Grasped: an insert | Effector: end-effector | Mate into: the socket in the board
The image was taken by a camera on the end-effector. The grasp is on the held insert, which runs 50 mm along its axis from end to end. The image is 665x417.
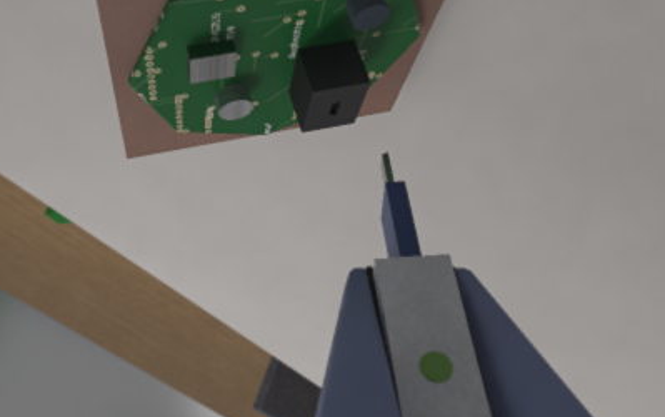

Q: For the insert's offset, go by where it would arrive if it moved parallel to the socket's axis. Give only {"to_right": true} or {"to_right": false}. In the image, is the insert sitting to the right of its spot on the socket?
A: {"to_right": true}

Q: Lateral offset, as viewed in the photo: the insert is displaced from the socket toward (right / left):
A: Right

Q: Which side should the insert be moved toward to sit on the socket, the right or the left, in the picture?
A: left

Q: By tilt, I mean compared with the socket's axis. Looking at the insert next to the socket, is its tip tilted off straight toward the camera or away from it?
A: Its tip is tilted off away from the camera.

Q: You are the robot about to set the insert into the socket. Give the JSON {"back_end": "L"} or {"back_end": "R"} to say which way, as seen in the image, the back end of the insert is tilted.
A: {"back_end": "L"}

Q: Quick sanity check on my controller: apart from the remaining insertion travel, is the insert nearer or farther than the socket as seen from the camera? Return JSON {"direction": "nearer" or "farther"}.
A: {"direction": "nearer"}

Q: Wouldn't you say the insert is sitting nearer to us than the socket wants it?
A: Yes
